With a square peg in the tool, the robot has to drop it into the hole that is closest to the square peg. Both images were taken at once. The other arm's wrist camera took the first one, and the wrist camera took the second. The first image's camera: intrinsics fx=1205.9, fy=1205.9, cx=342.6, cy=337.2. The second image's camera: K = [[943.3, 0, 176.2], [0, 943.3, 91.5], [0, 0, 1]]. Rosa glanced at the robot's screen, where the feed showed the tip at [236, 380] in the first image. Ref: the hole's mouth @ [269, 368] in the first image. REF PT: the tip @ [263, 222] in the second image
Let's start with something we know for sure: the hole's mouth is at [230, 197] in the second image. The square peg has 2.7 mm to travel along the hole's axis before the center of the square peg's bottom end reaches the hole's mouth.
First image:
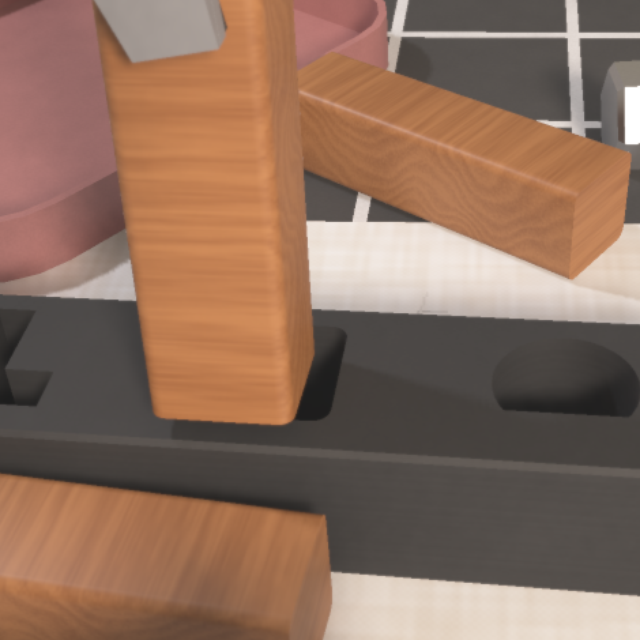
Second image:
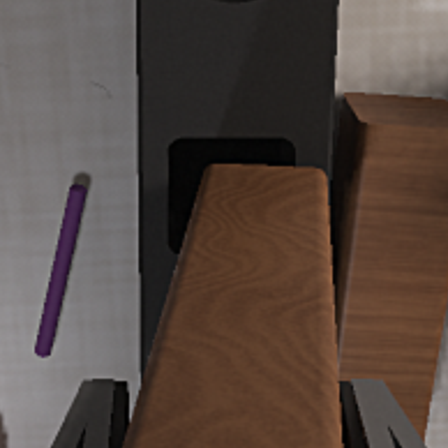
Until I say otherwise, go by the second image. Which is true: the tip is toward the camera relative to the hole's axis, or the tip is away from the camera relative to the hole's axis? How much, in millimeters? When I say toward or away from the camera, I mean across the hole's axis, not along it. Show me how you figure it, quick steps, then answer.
The second image: tip at [263, 222], hole at [230, 197]
The first image: tip at [236, 380], hole at [269, 368]
Let g be the gap along the axis, d the offset away from the second image's camera, and s the offset to the right in the second image
s ≈ 5.8 mm
In the second image it looks 6.1 mm out along the axis: 0.38 g + 0.93 d - 0.04 s = 6.1
In the first image it looks -1.4 mm out along the axis: 0.76 g + 0.05 d - 0.65 s = -1.4
Solving: g = 2.7 mm, d = 5.7 mm
Answer: Away, 5.7 mm
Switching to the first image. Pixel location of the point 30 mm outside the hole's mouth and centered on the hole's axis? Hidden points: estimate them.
[252, 235]
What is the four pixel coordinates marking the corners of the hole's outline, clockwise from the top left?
[215, 320], [349, 327], [328, 422], [182, 413]
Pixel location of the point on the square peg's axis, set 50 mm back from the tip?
[209, 118]
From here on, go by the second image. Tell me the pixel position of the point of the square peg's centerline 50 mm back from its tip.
[249, 350]
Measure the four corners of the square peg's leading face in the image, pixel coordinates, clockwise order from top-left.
[203, 162], [327, 168], [322, 281], [202, 274]
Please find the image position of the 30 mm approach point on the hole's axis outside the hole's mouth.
[239, 260]
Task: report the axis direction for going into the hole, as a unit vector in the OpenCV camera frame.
[0.00, -0.27, 0.96]
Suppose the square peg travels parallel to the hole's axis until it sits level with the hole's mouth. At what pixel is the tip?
[262, 217]
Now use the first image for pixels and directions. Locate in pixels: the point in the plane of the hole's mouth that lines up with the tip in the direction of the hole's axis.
[237, 391]
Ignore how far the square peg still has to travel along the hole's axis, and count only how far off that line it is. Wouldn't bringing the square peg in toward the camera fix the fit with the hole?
No
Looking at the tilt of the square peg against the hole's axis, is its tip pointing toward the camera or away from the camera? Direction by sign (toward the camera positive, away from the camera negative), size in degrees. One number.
7
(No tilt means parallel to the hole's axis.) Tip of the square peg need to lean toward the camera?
No
